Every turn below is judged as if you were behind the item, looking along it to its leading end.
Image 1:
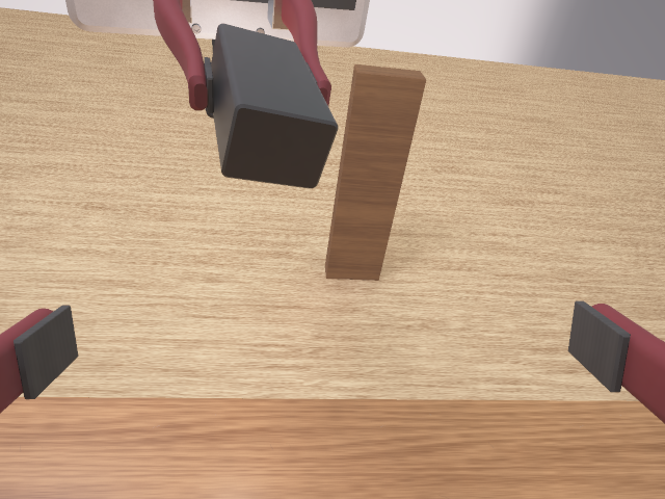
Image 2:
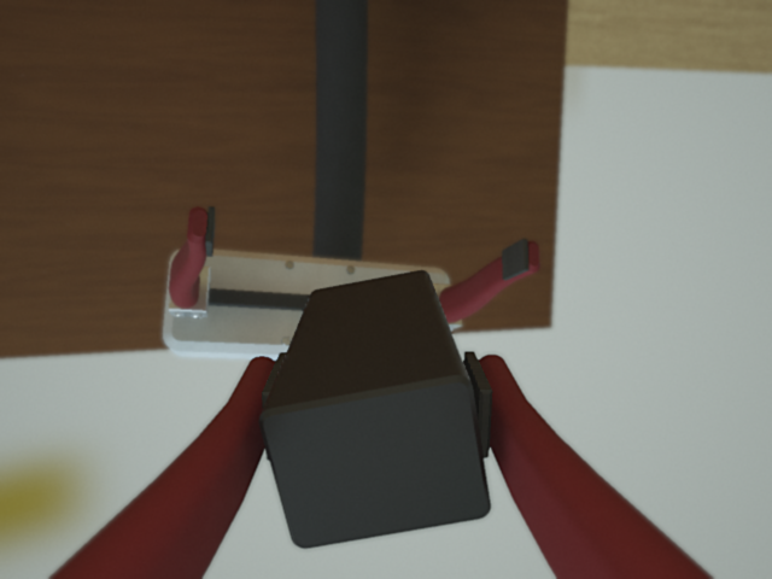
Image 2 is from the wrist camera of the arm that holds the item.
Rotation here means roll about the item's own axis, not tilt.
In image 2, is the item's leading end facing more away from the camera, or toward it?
Away
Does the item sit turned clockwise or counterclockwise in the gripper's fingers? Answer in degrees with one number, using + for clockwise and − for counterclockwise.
-11
